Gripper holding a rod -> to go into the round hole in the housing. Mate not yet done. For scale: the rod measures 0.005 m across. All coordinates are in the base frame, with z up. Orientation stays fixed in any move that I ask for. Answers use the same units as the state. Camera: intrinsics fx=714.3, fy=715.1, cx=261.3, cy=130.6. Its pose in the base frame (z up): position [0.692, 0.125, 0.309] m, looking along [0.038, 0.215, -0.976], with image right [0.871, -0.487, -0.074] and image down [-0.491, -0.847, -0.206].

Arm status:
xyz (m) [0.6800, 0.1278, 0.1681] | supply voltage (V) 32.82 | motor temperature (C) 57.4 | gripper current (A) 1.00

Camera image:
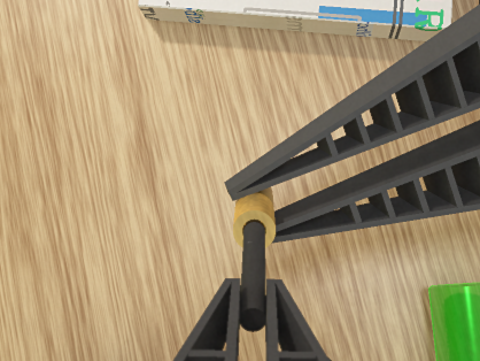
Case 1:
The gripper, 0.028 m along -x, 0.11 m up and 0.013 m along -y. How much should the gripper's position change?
[-0.0280, -0.0130, 0.1100]

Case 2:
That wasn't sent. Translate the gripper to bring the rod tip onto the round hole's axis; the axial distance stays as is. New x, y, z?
[0.6800, 0.1279, 0.1681]
